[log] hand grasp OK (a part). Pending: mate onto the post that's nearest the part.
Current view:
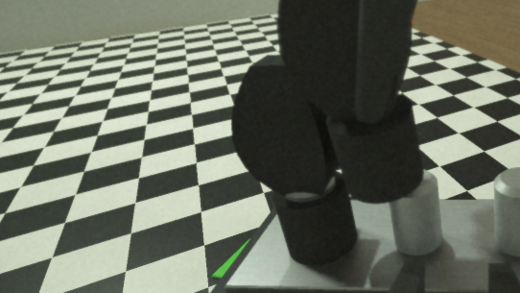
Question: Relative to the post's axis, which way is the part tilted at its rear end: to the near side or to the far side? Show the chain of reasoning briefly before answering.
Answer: If it were straight, the part would be seen about 59° from end-on
It's seen about 53° from end-on
Its rear end leans 59 - 53 = 6° to the near side, so its bottom points to the far side
So: near side

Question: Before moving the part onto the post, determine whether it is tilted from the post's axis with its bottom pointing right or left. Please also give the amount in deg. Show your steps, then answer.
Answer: Bottom at (385, 178)
50 mm back along its center line: (346, 16)
If it were straight, that would be at (359, 9)
The difference has a component of 12.3 px left
At about 4.14 px/mm, that's 12.3 / 4.14 = 3.0 mm
Its rear end leans asin(3.0 / 50) = 3° that way, so its bottom points right
So: 3° right

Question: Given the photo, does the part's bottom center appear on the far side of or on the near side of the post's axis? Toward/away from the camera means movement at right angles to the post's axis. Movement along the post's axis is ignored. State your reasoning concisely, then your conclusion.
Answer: Bottom at (385, 178), post at (411, 178)
Gap along the axis ≈ 3.6 mm
Pushed straight on, it lands at (386, 188)
Its miss has a component of 6.6 px to the near side
Scale that way ≈ 1.69 px/mm
Offset = 6.6 / 1.69 = 3.9 mm
So: near side

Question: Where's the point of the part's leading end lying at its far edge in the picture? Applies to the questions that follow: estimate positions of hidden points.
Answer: (383, 156)

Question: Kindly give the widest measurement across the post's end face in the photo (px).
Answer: 39

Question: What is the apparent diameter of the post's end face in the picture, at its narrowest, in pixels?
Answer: 20

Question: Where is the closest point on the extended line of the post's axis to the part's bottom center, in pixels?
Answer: (410, 168)
